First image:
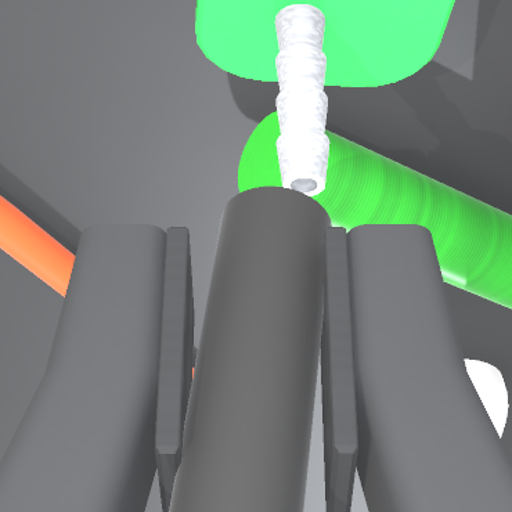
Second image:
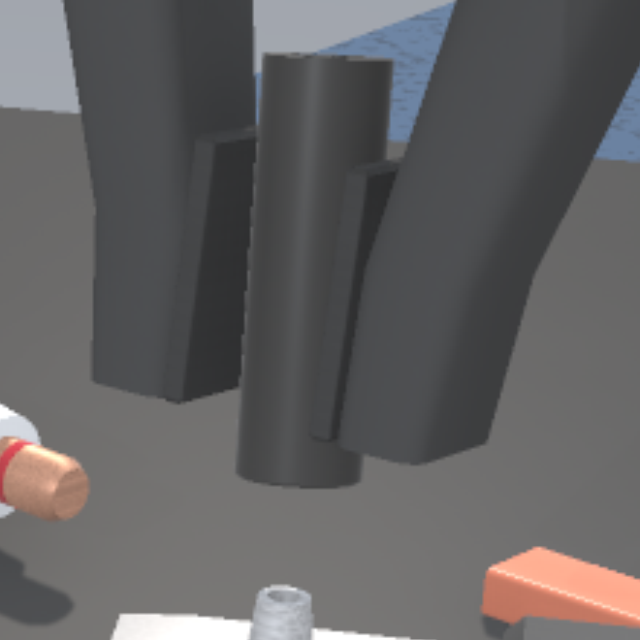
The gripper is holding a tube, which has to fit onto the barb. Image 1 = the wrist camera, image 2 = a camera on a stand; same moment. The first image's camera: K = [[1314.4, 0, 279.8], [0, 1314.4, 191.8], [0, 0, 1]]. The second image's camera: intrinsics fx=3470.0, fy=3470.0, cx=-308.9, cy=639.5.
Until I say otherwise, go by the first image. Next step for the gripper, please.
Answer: Tilt the tube's back end 6 deg right and 10 deg away from the camera, pivoting on its leading end. Move the tube 2.9 mm right and 6.1 mm away from the camera. Then push it straight on.
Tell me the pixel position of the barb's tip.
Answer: x=303, y=185
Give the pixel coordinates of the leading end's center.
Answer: x=276, y=222
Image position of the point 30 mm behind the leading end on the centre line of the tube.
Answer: x=241, y=481
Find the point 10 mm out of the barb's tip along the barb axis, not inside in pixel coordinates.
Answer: x=305, y=264
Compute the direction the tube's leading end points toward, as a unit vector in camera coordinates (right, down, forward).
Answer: [0.10, -0.73, 0.68]
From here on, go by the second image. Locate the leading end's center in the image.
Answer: x=297, y=478
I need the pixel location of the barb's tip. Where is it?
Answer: x=284, y=596
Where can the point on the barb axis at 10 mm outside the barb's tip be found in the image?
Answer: x=294, y=490
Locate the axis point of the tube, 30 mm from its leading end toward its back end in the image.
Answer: x=322, y=138
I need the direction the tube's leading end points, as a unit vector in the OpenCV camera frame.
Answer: [-0.04, 0.98, 0.20]
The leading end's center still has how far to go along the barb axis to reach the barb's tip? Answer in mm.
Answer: 8.6 mm
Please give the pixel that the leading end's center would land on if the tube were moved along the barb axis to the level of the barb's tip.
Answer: x=289, y=568
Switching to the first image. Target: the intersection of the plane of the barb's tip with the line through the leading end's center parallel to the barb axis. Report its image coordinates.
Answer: x=276, y=153
